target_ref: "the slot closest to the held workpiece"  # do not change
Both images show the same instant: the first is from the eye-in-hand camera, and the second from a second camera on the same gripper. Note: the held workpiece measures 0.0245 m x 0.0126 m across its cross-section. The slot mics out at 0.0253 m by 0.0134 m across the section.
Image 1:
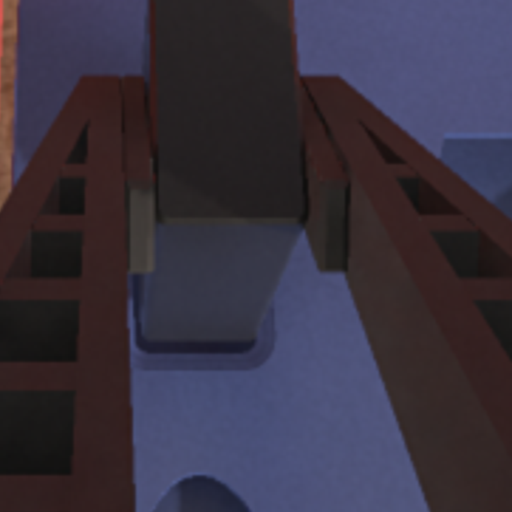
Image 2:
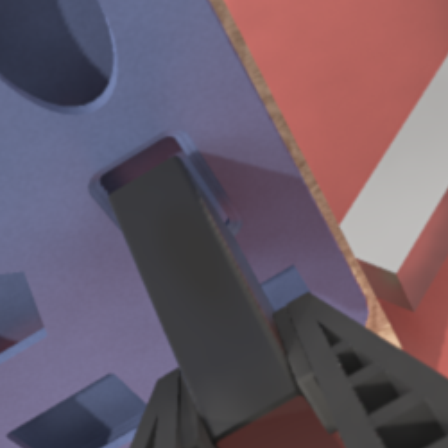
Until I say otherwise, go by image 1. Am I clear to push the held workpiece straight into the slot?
Yes. It's lined up and straight, so guide it straight in.
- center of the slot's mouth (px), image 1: [192, 234]
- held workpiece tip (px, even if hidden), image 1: [195, 228]
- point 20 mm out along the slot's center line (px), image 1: [202, 178]
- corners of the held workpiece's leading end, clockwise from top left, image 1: [142, 127], [242, 127], [253, 337], [145, 337]
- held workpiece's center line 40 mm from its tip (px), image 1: [221, 95]
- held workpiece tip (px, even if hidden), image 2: [173, 218]
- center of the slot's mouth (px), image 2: [169, 206]
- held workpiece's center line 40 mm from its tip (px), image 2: [276, 428]
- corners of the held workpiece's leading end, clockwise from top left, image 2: [108, 195], [175, 154], [232, 238], [172, 273]
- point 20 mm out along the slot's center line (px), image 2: [215, 298]
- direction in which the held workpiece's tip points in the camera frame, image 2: [-0.33, -0.65, 0.69]
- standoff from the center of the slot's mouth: 3 mm
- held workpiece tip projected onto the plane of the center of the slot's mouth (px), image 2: [168, 207]
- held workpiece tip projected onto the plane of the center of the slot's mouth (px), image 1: [194, 234]
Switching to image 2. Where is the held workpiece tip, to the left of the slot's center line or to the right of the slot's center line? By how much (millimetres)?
0 mm
